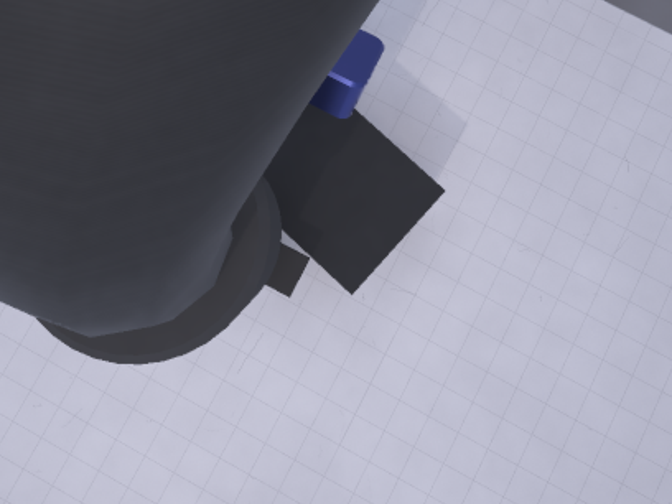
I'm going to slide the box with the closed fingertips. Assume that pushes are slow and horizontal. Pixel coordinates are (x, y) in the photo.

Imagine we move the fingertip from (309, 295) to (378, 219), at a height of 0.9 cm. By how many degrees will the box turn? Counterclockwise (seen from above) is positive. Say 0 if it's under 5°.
39
